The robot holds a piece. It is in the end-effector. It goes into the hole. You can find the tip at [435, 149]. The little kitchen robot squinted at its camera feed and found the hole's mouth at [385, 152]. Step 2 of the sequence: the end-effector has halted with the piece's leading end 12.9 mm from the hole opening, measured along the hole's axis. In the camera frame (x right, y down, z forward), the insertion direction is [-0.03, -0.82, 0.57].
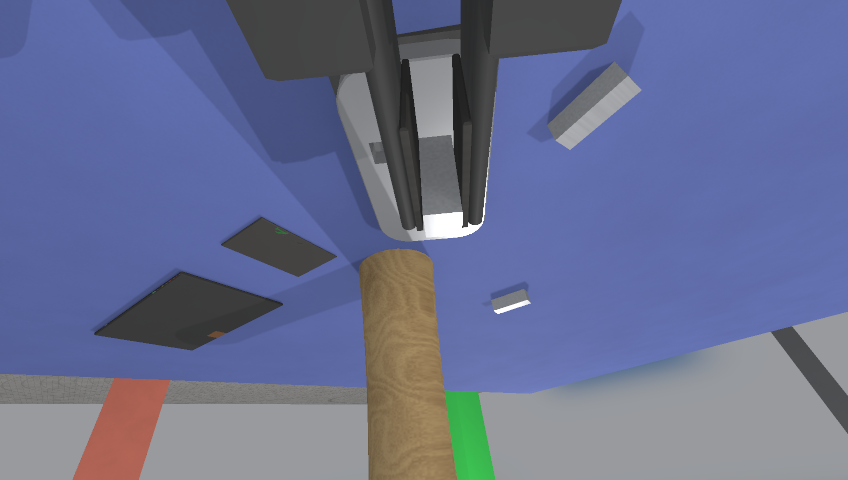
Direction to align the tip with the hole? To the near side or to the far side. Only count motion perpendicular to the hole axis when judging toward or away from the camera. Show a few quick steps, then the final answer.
Tip at [435, 149], hole at [385, 152]
Gap along the axis ≈ 12.9 mm
Pushed straight in, it lands at [433, 119]
Its miss has a component of 33.3 px to the near side
Scale that way ≈ 2.77 px/mm
Offset = 33.3 / 2.77 = 12.0 mm
Final answer: far side
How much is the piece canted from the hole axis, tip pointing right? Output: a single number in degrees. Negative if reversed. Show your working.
Tip at [435, 149]
20 mm back along its center line: [441, 207]
If it were straight, that would be at [440, 207]
The difference has a component of 1.0 px right
At about 4.37 px/mm, that's 1.0 / 4.37 = 0.2 mm
Its tail end leans asin(0.2 / 20) = 1° that way, so its tip points left
Final answer: -1
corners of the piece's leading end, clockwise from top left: [418, 138], [451, 134], [451, 159], [421, 162]
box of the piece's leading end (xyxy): [418, 134, 451, 162]
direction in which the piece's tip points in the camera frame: [-0.05, -0.83, 0.56]
